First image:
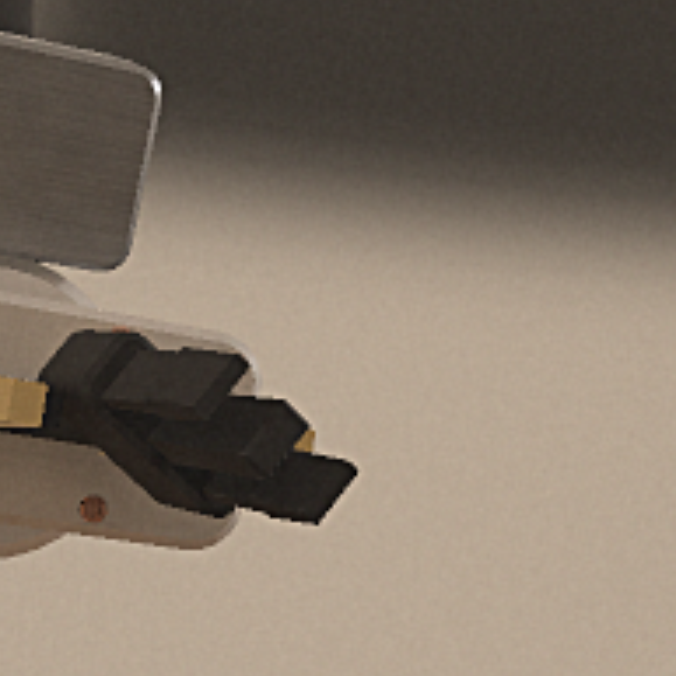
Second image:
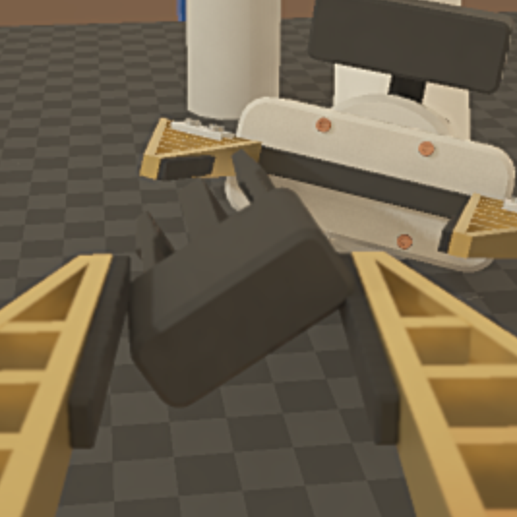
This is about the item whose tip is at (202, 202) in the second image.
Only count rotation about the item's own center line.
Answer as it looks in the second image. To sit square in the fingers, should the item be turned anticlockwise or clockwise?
clockwise
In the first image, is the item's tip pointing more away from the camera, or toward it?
toward
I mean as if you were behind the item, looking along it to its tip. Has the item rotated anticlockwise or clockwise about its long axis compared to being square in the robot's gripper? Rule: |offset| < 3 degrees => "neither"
anticlockwise
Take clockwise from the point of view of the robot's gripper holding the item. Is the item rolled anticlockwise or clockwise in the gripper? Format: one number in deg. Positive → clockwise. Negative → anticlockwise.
-32
